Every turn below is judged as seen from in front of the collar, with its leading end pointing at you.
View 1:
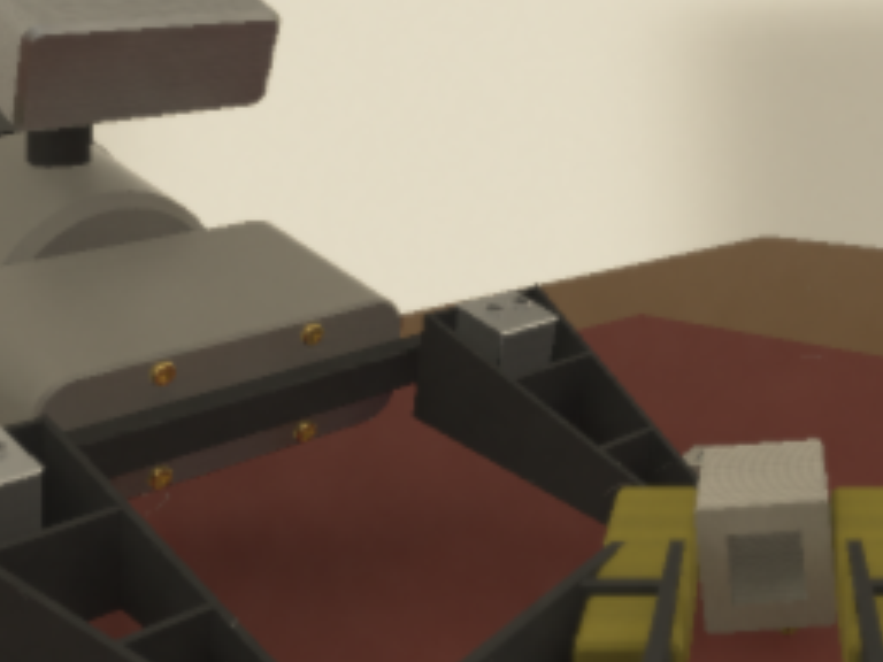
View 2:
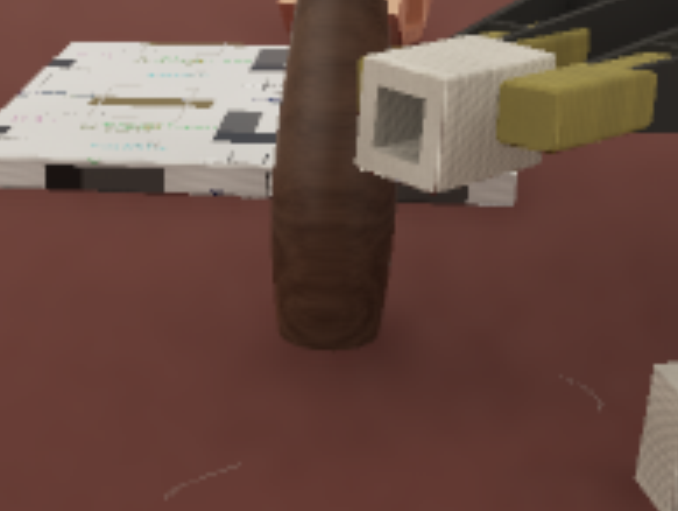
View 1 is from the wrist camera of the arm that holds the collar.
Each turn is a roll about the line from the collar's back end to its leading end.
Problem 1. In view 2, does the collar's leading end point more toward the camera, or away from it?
Toward
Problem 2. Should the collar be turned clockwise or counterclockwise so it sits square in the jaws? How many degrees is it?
Counterclockwise, 4°
